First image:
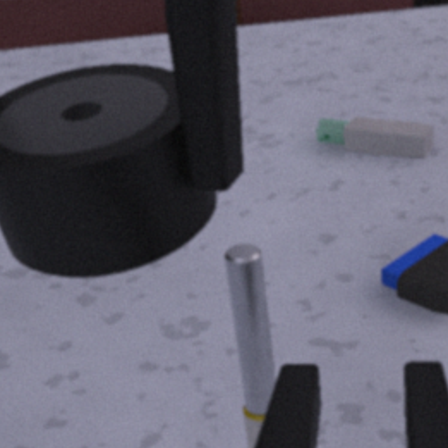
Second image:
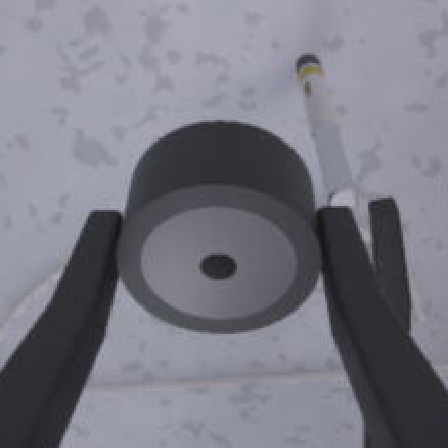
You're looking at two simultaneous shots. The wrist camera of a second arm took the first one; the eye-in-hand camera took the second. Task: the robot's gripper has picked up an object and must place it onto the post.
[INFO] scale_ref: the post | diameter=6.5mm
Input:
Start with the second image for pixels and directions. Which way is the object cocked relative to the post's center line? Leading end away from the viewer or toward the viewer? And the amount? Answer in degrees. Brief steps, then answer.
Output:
Leading end at (221, 195)
20 mm back along its center line: (218, 262)
If it were straight, that would be at (219, 252)
The difference has a component of 11.2 px away from the viewer
At about 4.47 px/mm, that's 11.2 / 4.47 = 2.5 mm
Its tail end leans asin(2.5 / 20) = 7° that way, so its leading end points toward the viewer
Answer: 7° toward
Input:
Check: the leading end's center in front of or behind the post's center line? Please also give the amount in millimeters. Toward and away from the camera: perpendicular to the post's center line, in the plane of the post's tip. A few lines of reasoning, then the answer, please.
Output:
The second image: leading end at (221, 195), post at (343, 202)
The first image: leading end at (115, 216), post at (242, 251)
Let g be the gap along the axis, d the offset away from the second image's camera, and s the offset to the right in the second image
s ≈ -25.0 mm
In the second image it looks -7.3 mm out along the axis: 0.53 g + 0.84 d + 0.13 s = -7.3
In the first image it looks 8.9 mm out along the axis: 0.88 g - 0.46 d - 0.14 s = 8.9
Solving: g = 2.7 mm, d = -6.5 mm
Answer: 6.5 mm in front
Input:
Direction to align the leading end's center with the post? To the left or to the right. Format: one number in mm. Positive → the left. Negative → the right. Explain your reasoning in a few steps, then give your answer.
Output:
Leading end at (221, 195), post at (343, 202)
Gap along the axis ≈ 2.7 mm
Pushed straight on, it lands at (221, 189)
Its miss has a component of 119.6 px to the left
Scale that way ≈ 4.79 px/mm
Offset = 119.6 / 4.79 = 25.0 mm
Answer: -25.0
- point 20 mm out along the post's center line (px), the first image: (228, 142)
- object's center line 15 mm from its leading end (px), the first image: (91, 143)
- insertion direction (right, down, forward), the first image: [0.03, 0.85, 0.52]
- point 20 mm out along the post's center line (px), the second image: (357, 257)
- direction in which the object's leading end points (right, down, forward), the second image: [0.01, -0.55, 0.83]
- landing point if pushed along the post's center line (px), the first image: (118, 229)
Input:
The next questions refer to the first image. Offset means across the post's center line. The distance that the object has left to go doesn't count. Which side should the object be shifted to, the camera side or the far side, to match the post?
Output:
The camera side, 15.4 mm.
